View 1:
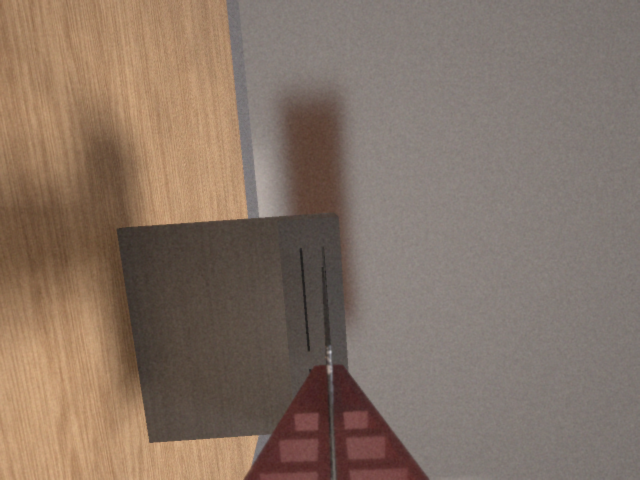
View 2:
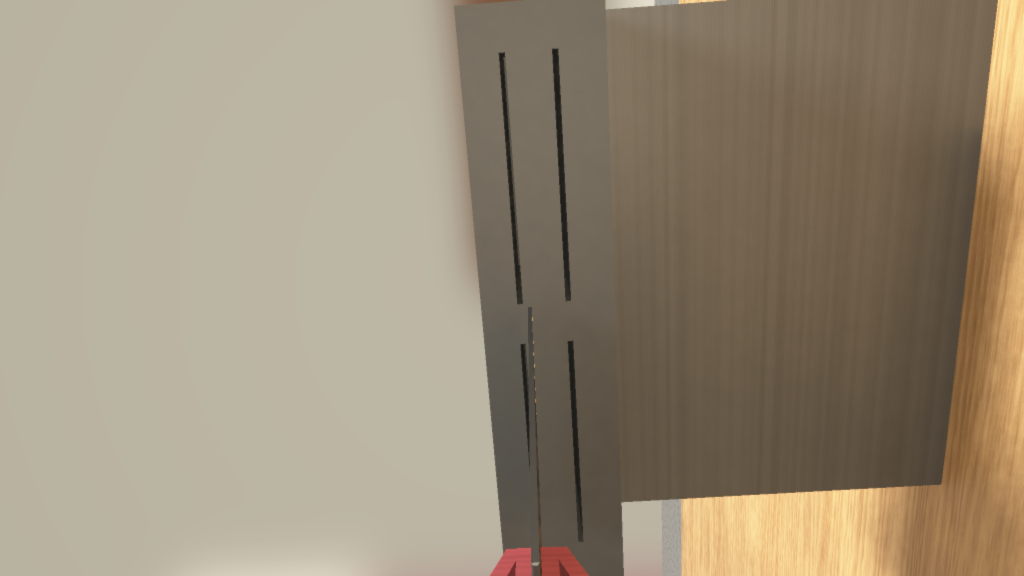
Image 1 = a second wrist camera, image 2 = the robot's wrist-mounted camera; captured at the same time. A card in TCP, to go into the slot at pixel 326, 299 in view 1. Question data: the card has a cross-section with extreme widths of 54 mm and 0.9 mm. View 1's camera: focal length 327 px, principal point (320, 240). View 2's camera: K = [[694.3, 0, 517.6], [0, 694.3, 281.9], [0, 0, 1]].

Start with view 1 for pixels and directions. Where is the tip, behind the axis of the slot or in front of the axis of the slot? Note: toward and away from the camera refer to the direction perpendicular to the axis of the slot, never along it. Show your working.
View 1: tip at (324, 319), slot at (326, 299)
View 2: tip at (534, 415), slot at (530, 448)
Let g be the gap along the axis, d the offset away from view 1's camera, and s the offset to the right in view 1
s ≈ -1.6 mm
In view 1 it looks 9.6 mm out along the axis: 0.31 g + 0.95 d + 0.01 s = 9.6
In view 2 it looks -7.7 mm out along the axis: 0.5 g - 0.87 d + 0.05 s = -7.7
Solving: g = 1.5 mm, d = 9.6 mm
Final answer: Behind

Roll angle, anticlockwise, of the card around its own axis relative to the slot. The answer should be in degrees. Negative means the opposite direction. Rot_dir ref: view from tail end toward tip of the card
-1
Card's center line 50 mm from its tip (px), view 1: (328, 371)
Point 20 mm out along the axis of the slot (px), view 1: (327, 313)
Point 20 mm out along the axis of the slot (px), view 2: (531, 496)
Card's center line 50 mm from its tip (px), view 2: (538, 555)
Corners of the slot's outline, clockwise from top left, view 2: (520, 348), (526, 347), (540, 540), (534, 540)
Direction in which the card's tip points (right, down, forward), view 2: [0.01, -0.28, 0.96]
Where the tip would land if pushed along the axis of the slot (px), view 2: (534, 412)
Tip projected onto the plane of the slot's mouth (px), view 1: (324, 317)

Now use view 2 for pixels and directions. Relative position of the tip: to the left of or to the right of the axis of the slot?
Right

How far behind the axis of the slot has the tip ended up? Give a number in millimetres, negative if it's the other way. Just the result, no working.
-9.7

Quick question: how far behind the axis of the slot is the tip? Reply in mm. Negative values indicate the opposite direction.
-9.7
